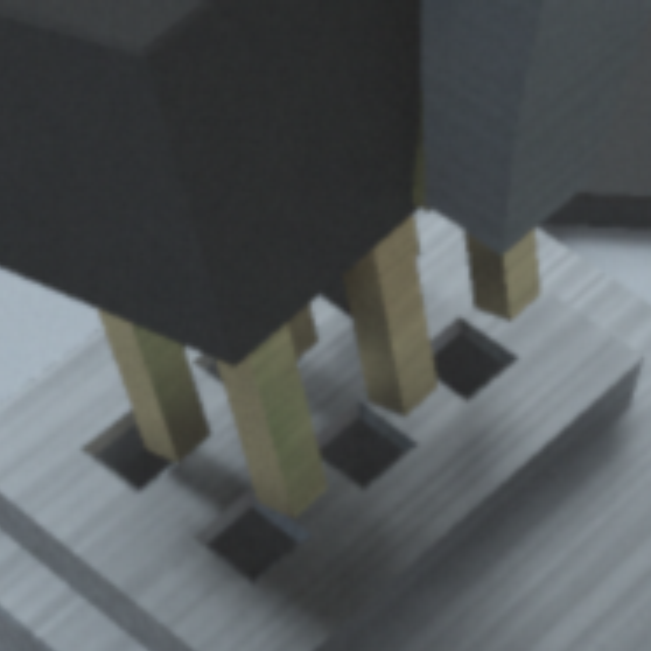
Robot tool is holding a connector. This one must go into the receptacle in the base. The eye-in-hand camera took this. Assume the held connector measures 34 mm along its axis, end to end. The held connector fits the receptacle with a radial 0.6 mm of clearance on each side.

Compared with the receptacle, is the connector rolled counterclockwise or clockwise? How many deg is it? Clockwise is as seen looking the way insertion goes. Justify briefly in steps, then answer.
Across its lower end, its midline runs from [217, 482] to [461, 267]
Matched to the receptacle, that would run from [215, 481] to [464, 268]
So it's rolled about 1° counterclockwise
=> counterclockwise, 1 degree
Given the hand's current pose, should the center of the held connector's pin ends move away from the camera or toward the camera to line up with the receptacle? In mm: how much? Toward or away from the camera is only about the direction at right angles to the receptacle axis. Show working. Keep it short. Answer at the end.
Lower end at [343, 371], receptacle at [304, 402]
Gap along the axis ≈ 4.0 mm
Pushed straight in, it lands at [341, 412]
Its miss has a component of 8.1 px toward the camera
Scale that way ≈ 10.06 px/mm
Offset = 8.1 / 10.06 = 0.8 mm
=> away, 0.8 mm
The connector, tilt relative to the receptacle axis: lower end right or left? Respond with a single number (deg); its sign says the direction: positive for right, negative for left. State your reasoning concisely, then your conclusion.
Lower end at [343, 371]
20 mm back along its center line: [283, 95]
If it were straight, that would be at [354, 122]
The difference has a component of 71.5 px left
At about 15.83 px/mm, that's 71.5 / 15.83 = 4.5 mm
Its tail end leans asin(4.5 / 20) = 13° that way, so its lower end points right
=> +13
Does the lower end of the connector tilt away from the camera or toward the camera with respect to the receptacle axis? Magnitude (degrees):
toward, 10 degrees
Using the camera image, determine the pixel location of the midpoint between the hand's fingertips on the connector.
[283, 62]
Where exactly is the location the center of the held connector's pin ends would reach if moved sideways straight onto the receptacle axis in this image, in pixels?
[304, 362]
